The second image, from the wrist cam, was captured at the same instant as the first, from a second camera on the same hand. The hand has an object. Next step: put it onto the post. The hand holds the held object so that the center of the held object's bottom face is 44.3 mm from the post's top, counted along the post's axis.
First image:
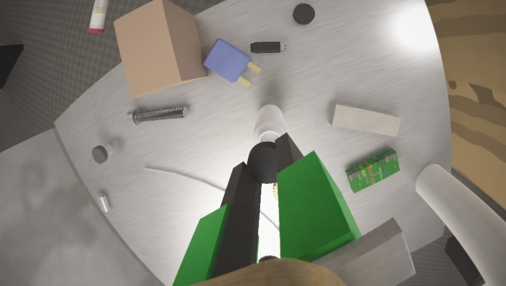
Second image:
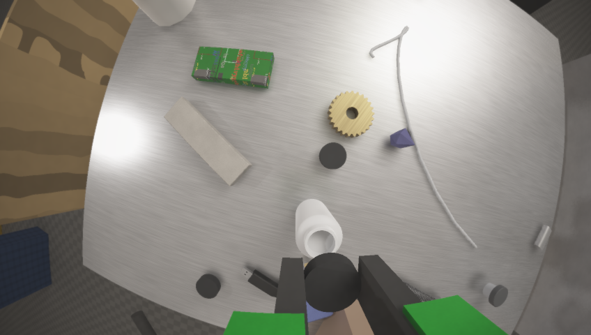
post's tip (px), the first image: (270, 142)
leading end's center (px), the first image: (267, 159)
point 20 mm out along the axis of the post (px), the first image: (270, 150)
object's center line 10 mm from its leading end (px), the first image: (267, 165)
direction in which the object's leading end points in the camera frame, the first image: [0.08, -0.33, 0.94]
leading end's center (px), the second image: (329, 277)
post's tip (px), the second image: (321, 243)
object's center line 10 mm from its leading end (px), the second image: (331, 286)
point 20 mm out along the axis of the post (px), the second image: (324, 254)
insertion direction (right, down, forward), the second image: [0.00, 0.00, 1.00]
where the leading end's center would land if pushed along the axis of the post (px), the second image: (320, 249)
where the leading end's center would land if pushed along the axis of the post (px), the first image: (267, 138)
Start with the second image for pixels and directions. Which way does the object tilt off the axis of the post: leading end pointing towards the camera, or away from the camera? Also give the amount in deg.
towards, 1 degree
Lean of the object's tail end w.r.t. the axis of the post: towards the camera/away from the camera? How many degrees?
away, 1 degree
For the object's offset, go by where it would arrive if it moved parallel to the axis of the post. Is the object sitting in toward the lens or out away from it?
out
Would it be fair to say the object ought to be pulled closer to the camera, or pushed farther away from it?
pulled
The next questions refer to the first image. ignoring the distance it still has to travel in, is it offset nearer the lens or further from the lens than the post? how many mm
nearer the lens, 3.2 mm
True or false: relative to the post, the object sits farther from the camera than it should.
False
